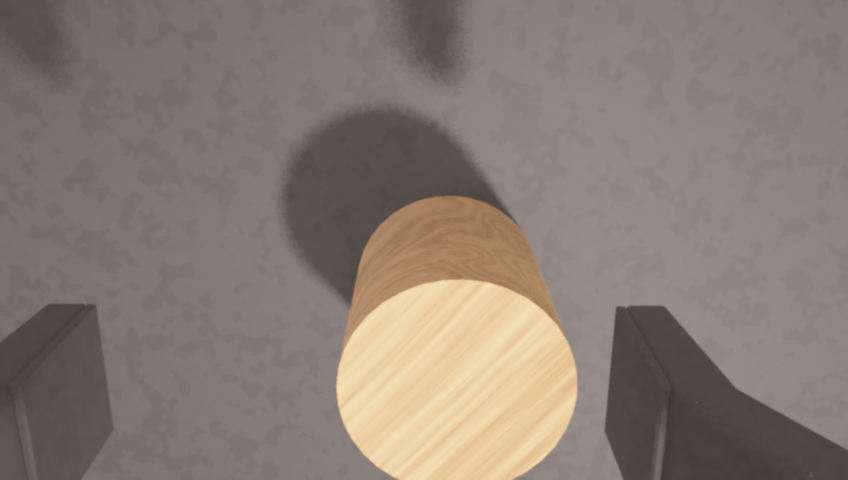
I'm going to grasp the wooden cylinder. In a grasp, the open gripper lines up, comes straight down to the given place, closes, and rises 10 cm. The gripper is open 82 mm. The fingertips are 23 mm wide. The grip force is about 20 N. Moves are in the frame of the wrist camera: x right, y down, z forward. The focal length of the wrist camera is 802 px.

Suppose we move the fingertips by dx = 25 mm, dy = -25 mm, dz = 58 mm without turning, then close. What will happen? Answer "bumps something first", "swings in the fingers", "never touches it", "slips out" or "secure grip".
slips out
